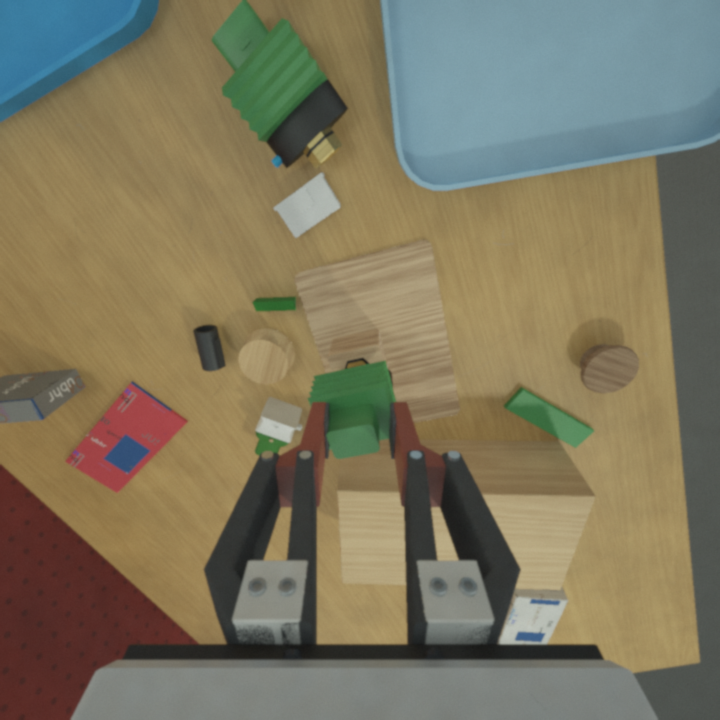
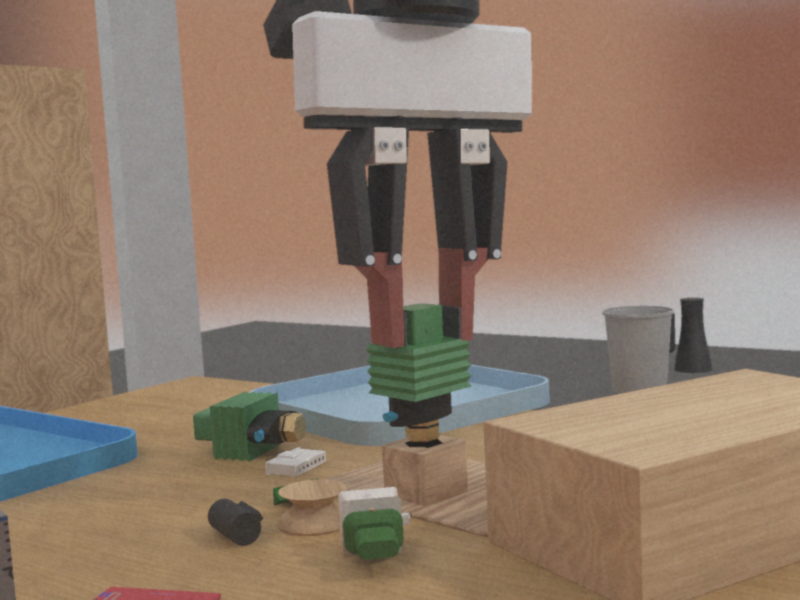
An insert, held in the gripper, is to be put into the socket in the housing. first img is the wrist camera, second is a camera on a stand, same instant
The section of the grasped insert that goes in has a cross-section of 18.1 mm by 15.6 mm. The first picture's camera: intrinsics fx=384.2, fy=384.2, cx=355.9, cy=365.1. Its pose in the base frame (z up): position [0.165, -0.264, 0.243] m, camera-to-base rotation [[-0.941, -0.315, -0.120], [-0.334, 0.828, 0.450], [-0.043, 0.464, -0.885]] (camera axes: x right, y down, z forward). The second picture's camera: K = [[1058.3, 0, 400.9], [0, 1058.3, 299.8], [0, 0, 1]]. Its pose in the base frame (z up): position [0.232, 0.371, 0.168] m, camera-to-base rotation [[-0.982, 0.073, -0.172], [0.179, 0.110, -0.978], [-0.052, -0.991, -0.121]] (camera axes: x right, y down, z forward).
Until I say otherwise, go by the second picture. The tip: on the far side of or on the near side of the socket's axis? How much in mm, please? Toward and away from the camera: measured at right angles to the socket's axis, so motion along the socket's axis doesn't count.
far side, 0.7 mm
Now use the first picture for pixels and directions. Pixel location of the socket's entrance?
(358, 371)
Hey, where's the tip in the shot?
(358, 372)
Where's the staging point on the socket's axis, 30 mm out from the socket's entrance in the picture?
(356, 396)
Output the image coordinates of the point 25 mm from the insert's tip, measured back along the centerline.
(356, 393)
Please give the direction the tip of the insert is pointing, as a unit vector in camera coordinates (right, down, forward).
[0.04, -0.47, 0.88]
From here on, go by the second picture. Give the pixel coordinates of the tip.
(422, 437)
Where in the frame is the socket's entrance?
(423, 442)
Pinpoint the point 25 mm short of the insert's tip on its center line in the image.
(420, 390)
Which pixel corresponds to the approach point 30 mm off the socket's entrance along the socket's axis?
(420, 385)
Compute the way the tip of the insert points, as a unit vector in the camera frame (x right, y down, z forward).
[0.05, 0.99, 0.12]
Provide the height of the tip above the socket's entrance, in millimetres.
2.6 mm
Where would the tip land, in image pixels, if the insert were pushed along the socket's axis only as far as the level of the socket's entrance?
(422, 442)
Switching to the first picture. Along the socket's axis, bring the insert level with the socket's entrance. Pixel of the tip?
(358, 370)
